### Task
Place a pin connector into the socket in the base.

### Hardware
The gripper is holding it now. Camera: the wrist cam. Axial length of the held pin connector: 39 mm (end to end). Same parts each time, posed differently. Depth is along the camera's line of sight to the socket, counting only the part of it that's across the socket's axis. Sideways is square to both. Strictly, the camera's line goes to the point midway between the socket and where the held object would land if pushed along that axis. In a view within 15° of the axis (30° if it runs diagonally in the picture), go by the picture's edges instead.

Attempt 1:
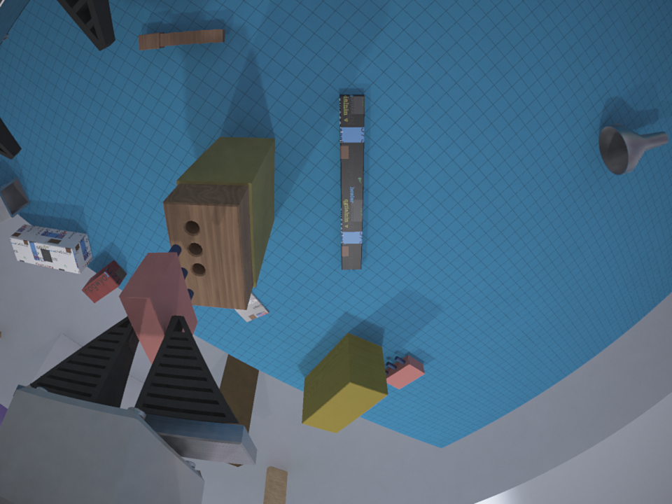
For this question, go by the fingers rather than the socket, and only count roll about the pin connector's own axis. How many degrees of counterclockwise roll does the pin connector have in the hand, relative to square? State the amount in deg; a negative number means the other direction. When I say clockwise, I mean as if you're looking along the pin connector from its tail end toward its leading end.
0
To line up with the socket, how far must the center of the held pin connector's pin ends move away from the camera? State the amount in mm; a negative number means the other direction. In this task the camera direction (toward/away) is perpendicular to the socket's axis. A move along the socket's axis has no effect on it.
0
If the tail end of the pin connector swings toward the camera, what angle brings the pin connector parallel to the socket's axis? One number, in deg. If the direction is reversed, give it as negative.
0
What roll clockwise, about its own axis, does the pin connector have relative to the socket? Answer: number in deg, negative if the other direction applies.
-5
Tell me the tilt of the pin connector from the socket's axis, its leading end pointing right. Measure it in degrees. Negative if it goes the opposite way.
0
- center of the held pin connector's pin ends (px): (183, 271)
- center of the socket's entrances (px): (195, 249)
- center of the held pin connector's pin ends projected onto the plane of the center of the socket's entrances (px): (195, 249)

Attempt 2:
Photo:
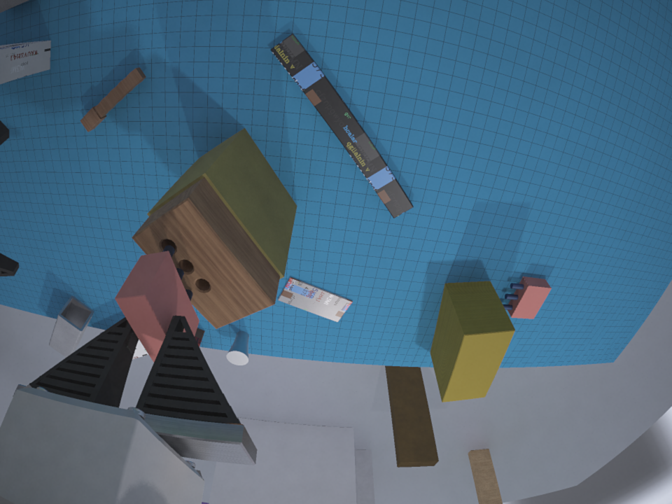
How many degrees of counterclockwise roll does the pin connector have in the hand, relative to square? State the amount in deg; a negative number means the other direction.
7
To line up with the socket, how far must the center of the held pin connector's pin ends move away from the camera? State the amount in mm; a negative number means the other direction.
-3
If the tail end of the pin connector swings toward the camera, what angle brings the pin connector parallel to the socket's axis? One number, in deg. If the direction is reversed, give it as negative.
-3
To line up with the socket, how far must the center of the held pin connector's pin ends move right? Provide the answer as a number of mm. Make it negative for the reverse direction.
1
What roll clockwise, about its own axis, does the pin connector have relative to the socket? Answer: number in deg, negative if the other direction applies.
22
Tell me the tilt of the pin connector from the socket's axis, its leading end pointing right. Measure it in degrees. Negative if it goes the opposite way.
-2
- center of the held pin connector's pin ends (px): (179, 272)
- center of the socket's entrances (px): (185, 266)
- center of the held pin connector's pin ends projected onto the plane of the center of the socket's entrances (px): (180, 270)

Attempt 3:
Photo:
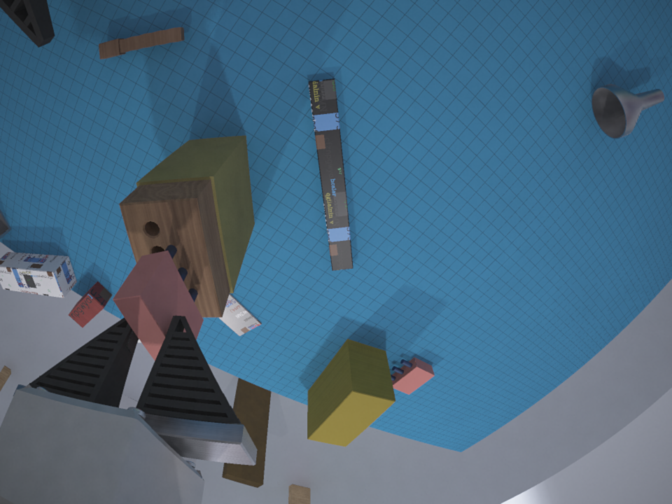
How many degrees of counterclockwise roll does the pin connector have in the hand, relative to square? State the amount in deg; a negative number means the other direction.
11
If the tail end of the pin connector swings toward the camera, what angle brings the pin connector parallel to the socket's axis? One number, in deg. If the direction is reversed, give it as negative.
3
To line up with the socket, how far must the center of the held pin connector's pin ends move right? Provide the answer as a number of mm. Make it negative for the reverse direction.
-14
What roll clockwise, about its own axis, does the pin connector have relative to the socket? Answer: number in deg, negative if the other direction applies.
-11
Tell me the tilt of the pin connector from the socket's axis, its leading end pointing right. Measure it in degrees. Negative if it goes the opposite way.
0
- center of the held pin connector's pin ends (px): (182, 271)
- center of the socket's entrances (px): (158, 253)
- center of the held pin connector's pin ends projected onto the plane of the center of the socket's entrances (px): (183, 269)

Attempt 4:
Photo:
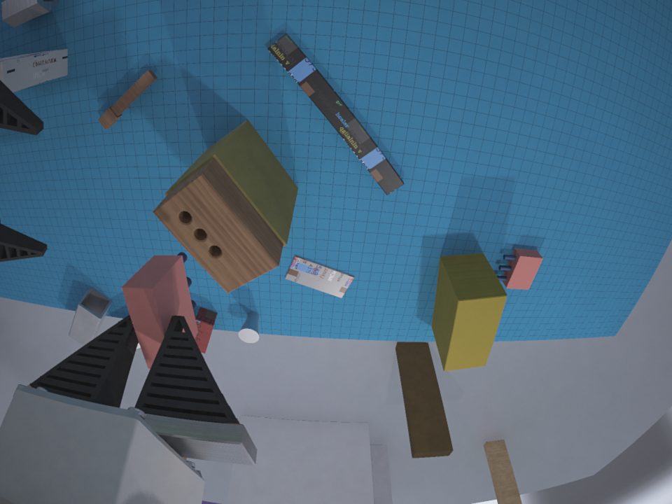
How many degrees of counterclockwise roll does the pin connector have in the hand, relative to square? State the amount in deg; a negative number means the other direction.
0
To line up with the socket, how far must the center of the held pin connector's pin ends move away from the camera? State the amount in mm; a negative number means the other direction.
-3
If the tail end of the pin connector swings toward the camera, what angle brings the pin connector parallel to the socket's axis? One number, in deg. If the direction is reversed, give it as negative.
-7
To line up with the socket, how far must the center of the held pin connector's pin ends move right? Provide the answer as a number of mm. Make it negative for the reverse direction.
-5
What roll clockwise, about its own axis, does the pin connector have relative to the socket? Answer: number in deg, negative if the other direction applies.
32
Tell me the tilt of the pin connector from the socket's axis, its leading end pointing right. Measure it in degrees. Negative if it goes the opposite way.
7
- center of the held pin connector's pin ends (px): (187, 281)
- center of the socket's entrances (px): (199, 235)
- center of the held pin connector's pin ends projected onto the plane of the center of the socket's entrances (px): (205, 244)

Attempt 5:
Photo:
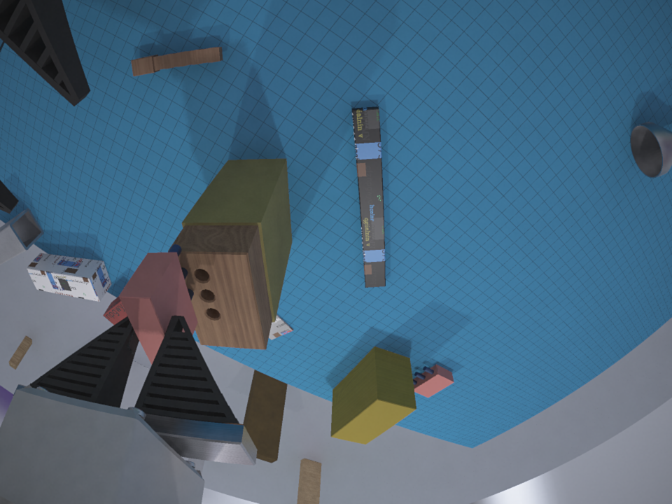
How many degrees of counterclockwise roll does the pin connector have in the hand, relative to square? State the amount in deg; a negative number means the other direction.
0
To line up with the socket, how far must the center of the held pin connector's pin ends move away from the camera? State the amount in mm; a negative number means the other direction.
8
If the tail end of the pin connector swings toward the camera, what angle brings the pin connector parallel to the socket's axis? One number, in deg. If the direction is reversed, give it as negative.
-3
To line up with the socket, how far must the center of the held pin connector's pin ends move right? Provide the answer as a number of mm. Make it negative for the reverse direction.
15
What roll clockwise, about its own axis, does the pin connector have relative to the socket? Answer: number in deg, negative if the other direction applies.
0
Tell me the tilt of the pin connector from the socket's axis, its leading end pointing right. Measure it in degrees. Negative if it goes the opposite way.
-1
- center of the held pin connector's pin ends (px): (183, 271)
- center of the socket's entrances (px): (207, 296)
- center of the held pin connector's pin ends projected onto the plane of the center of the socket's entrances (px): (183, 270)

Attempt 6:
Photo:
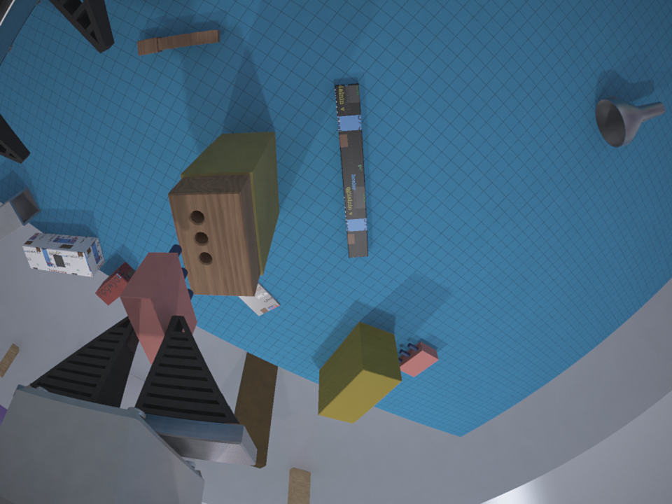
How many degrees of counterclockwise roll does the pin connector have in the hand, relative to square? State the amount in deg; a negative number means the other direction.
-1
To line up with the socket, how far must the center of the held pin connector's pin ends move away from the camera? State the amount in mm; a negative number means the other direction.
-1
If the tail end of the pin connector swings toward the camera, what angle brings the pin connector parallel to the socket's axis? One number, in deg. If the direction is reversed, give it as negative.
0
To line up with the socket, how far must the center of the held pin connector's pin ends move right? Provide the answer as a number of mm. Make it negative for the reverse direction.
0
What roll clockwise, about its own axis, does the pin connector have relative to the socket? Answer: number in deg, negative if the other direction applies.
0
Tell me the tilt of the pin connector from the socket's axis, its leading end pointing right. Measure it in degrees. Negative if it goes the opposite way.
0
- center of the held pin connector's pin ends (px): (183, 271)
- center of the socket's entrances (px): (201, 238)
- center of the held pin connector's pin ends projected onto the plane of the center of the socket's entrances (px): (200, 239)

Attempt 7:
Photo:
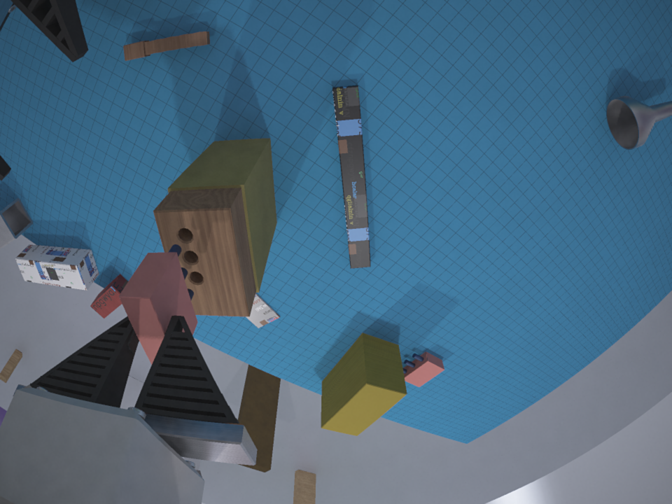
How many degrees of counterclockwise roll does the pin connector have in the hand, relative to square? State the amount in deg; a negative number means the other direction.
0
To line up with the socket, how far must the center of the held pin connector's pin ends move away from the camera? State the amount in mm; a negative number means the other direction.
0
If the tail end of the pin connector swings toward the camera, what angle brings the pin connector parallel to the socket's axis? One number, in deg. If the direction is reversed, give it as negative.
0
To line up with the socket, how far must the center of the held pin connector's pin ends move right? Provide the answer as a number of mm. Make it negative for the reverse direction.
0
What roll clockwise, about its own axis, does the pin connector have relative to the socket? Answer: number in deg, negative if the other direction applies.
0
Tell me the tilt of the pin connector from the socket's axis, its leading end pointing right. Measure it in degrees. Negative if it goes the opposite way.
0
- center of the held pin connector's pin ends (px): (183, 271)
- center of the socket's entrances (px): (190, 257)
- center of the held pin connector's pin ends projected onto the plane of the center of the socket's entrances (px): (190, 257)

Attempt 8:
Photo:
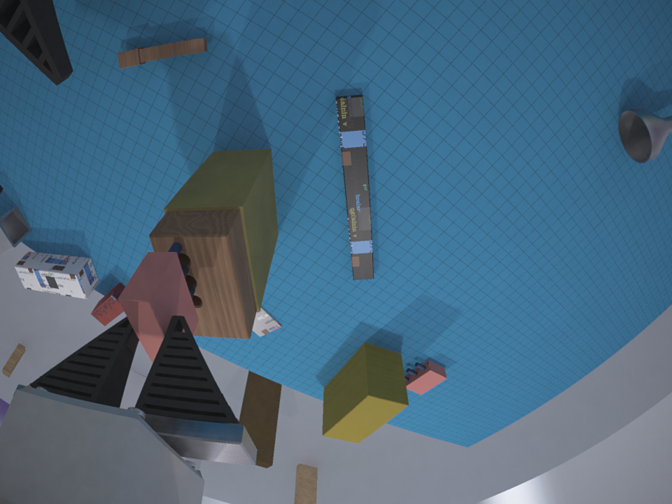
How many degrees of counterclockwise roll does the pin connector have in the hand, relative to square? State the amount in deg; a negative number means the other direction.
0
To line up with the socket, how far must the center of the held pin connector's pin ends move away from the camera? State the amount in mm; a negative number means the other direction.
7
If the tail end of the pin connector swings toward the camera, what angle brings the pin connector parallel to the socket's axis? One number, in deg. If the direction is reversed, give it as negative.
2
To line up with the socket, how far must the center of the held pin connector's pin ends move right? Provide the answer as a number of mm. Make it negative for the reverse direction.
4
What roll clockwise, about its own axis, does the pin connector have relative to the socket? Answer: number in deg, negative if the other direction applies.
0
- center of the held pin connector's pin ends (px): (184, 268)
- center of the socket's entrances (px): (188, 282)
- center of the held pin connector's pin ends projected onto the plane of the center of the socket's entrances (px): (184, 268)
